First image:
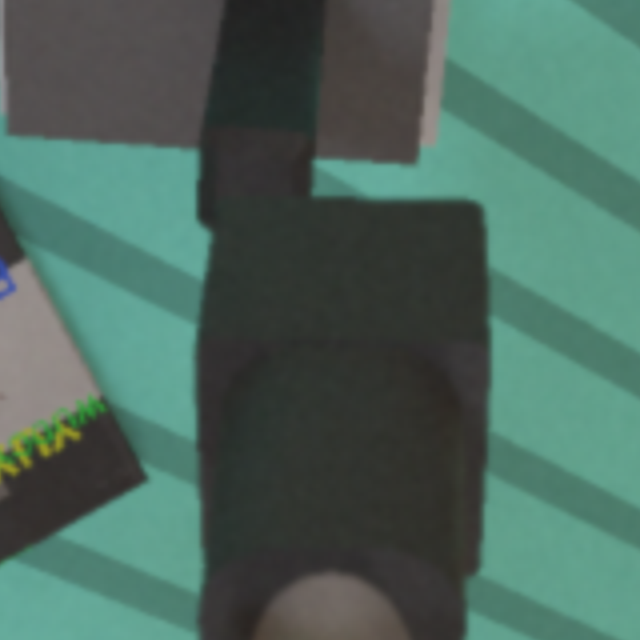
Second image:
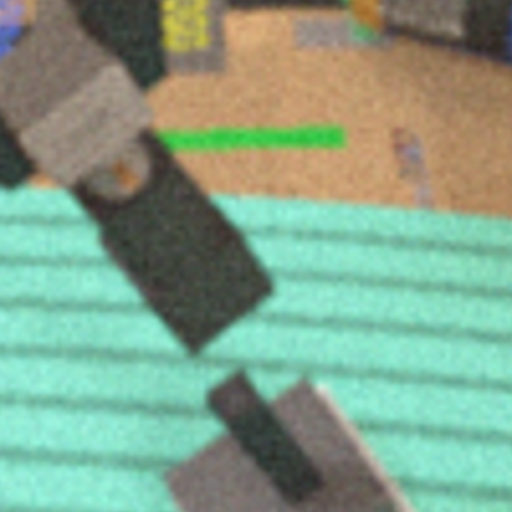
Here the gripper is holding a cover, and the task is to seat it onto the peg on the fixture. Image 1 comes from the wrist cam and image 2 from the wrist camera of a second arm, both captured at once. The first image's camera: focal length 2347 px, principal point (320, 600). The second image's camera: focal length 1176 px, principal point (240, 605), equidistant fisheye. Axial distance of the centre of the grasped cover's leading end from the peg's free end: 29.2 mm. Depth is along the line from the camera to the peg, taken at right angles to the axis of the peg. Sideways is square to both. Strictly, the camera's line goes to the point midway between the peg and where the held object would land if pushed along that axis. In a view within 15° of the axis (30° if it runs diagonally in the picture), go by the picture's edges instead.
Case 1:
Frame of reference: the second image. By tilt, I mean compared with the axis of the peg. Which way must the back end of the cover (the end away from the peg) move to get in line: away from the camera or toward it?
Away from the camera
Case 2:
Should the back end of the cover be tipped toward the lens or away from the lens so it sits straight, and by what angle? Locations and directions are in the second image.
Away from the lens, 5°
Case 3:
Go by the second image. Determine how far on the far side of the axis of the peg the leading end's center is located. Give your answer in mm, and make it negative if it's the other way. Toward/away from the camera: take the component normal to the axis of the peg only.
2.4
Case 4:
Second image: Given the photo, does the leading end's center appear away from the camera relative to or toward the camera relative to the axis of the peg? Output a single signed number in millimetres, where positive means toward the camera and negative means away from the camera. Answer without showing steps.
-2.4
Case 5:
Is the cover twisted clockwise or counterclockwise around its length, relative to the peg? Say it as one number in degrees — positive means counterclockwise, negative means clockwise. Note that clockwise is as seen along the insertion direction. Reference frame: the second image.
4
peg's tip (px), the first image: (253, 191)
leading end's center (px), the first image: (349, 312)
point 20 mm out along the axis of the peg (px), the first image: (241, 285)
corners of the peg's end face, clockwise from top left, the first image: (217, 153), (293, 159), (289, 228), (214, 223)
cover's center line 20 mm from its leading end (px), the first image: (342, 449)
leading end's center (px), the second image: (207, 290)
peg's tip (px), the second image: (228, 392)
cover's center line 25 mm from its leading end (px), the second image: (160, 227)
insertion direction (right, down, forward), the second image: [0.36, 0.31, 0.88]
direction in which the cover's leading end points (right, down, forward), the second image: [0.32, 0.25, 0.91]
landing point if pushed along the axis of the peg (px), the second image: (257, 360)
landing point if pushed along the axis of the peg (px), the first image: (355, 171)
